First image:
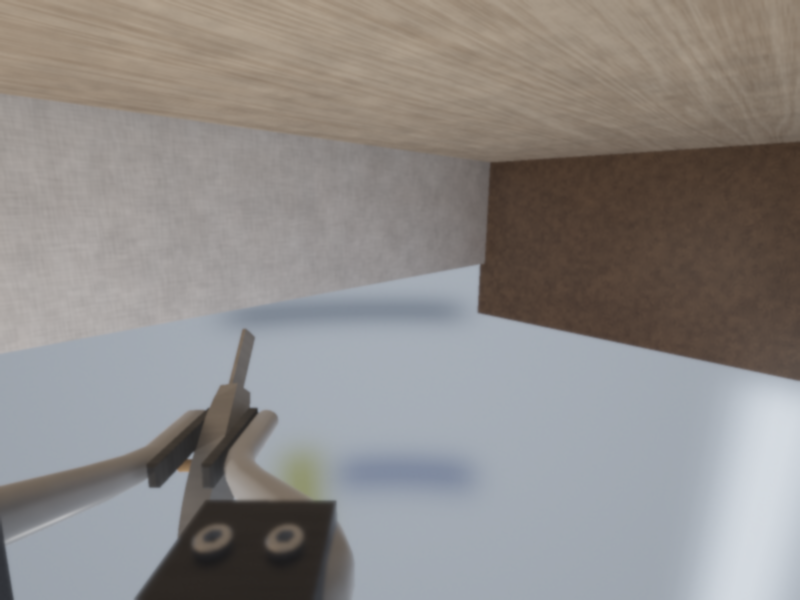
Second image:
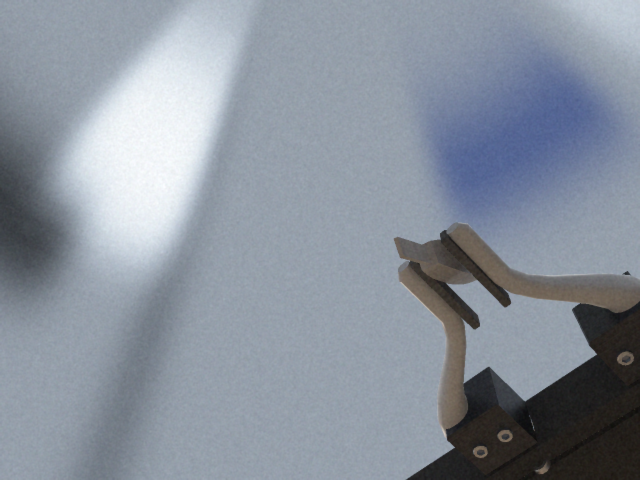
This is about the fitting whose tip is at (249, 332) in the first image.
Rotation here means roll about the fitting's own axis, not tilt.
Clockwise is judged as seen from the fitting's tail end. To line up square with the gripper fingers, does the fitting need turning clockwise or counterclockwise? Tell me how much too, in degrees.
14.1° clockwise
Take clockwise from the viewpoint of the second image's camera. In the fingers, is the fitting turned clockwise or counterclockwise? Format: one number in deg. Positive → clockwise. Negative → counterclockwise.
14.1
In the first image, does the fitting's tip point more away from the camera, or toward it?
Away
